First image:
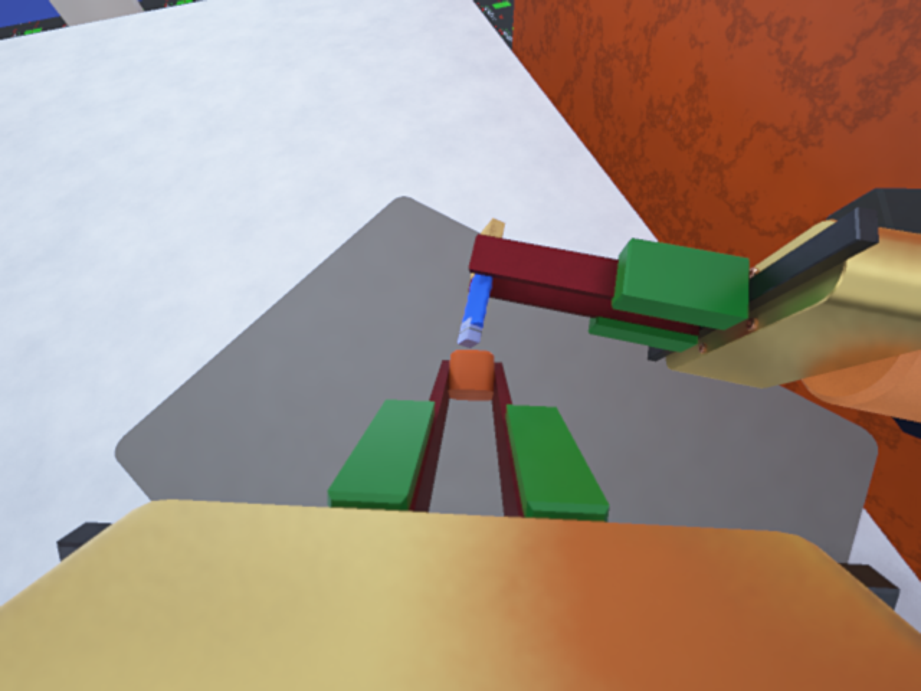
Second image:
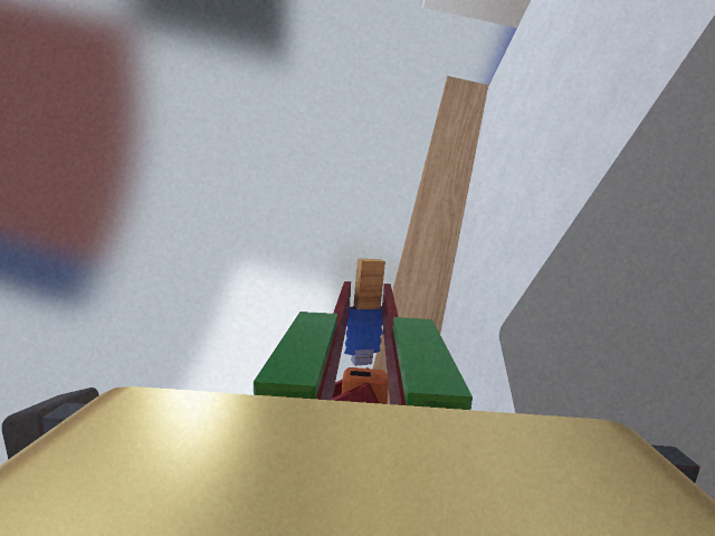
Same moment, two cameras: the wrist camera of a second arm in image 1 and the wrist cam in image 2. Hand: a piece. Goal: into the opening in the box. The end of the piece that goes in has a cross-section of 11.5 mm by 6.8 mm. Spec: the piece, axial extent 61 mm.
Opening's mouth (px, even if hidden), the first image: (475, 355)
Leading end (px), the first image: (468, 343)
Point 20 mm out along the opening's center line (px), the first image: (477, 312)
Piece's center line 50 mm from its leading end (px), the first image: (489, 246)
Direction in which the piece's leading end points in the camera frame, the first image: [-0.20, 0.93, -0.31]
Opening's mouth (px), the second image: (360, 373)
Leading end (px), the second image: (361, 362)
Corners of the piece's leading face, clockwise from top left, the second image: (350, 360), (368, 358), (372, 364), (354, 366)
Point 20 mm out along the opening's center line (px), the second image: (363, 339)
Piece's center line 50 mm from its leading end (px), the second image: (369, 279)
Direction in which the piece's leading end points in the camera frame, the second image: [-0.09, 0.98, 0.20]
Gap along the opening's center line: 5.3 mm
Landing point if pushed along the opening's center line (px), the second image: (360, 371)
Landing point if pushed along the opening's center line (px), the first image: (467, 355)

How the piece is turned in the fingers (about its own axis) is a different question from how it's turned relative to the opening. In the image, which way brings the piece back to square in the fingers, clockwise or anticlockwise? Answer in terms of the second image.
clockwise

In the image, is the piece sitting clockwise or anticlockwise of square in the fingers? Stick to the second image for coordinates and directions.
anticlockwise

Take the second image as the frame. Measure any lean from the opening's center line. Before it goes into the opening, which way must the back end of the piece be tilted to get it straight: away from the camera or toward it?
The back end must be tilted 9° away from the camera.

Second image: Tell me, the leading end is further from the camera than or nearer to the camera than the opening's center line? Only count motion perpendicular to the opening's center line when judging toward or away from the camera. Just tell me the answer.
Further

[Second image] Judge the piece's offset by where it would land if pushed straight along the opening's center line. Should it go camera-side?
Yes.

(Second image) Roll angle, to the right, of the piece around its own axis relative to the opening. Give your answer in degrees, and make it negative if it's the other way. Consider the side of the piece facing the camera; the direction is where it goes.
+22

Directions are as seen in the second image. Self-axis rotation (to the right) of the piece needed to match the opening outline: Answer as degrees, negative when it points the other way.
-22

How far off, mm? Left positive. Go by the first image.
3.4 mm

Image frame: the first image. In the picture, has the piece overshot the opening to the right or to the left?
It has overshot to the left.
